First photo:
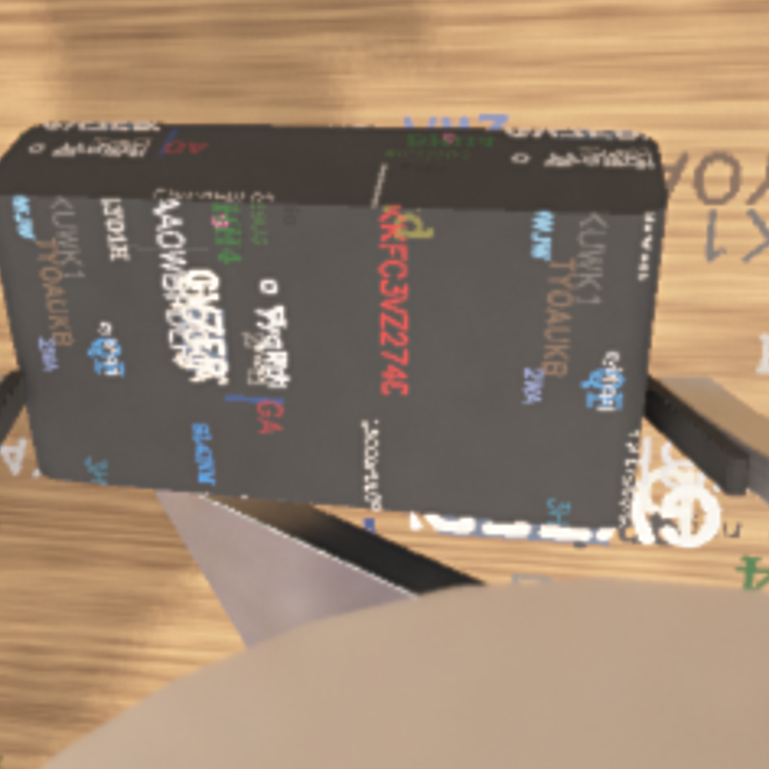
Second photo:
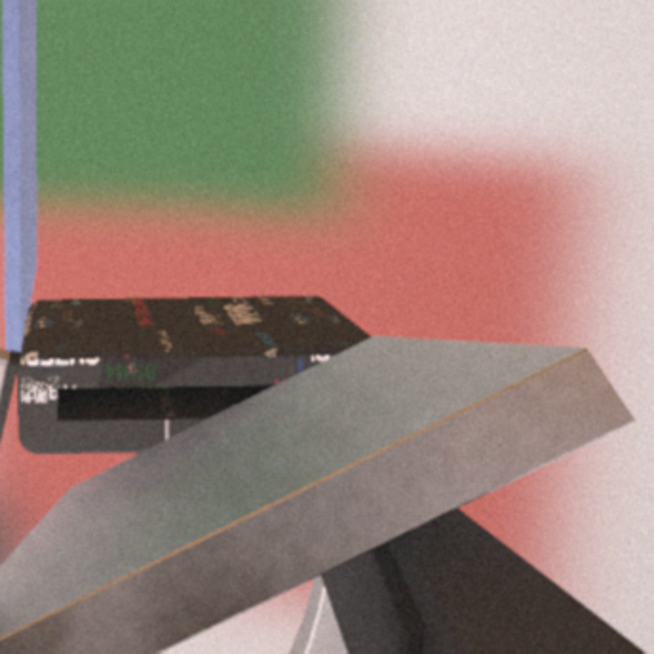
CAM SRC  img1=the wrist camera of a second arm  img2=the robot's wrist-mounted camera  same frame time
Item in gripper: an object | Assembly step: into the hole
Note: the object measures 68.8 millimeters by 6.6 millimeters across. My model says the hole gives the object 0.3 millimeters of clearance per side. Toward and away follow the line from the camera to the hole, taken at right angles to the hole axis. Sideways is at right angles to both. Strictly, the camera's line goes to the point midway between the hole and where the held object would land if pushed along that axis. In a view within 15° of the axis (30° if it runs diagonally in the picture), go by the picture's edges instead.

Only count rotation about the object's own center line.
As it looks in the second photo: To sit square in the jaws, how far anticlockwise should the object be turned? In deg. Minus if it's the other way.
-24.8
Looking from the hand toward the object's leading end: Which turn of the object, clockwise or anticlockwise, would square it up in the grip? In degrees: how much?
clockwise, 24.8°
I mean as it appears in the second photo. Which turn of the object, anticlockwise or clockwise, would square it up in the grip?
clockwise
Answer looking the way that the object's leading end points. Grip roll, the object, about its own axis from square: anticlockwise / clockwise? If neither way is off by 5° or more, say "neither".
anticlockwise
